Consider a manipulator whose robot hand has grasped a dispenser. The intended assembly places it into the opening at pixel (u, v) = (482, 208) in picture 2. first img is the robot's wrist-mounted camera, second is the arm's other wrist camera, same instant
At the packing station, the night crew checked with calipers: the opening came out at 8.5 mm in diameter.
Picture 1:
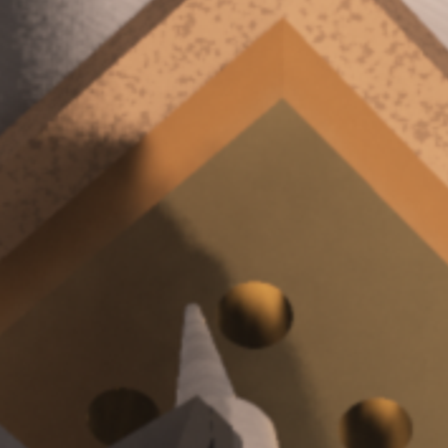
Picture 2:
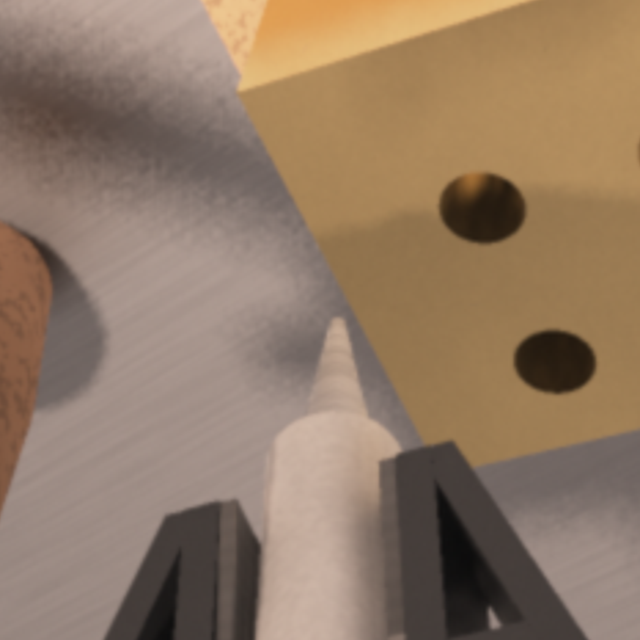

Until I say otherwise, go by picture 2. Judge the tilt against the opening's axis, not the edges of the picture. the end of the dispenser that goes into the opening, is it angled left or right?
left
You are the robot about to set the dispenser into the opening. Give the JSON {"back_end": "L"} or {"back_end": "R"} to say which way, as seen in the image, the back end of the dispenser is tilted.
{"back_end": "R"}
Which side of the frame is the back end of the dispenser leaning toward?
Right
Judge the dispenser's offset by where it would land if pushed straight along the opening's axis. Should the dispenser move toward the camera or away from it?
toward
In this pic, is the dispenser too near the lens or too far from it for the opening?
Too far
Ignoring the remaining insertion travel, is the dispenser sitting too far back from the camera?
Yes.
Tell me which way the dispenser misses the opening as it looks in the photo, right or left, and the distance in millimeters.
Left, 11.5 millimeters
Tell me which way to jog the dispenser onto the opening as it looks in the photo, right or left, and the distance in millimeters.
Right, 11.5 millimeters
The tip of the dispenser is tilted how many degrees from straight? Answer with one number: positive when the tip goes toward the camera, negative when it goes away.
-6.1°
